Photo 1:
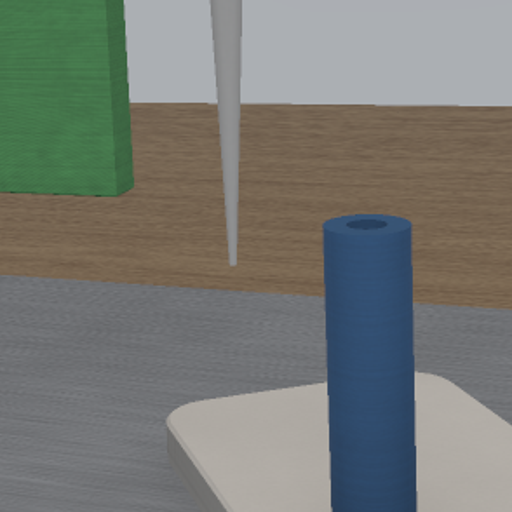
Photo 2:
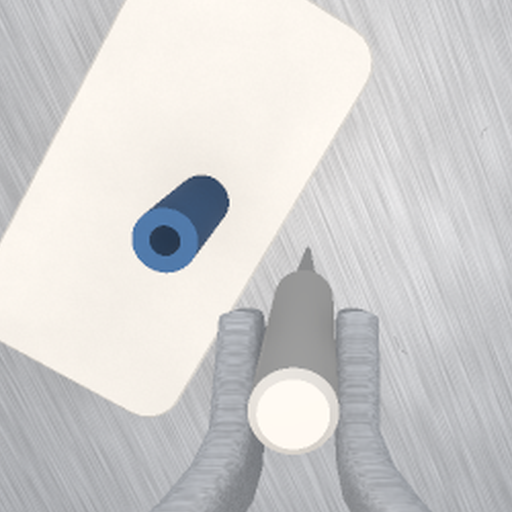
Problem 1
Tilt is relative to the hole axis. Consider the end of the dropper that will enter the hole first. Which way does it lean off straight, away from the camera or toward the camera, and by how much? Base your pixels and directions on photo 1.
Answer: Away from the camera, 3°
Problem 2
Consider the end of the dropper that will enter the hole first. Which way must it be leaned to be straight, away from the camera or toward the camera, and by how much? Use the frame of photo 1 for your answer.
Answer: Toward the camera, 3°
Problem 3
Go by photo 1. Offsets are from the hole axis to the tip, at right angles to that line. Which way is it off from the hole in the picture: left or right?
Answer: Left
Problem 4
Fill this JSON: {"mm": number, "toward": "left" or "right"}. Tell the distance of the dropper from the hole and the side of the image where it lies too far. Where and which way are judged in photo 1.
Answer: {"mm": 21.1, "toward": "left"}
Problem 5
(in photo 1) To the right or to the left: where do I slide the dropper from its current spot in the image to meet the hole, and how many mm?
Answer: To the right, 21.1 mm
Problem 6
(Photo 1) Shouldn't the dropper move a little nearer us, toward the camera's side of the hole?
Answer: No
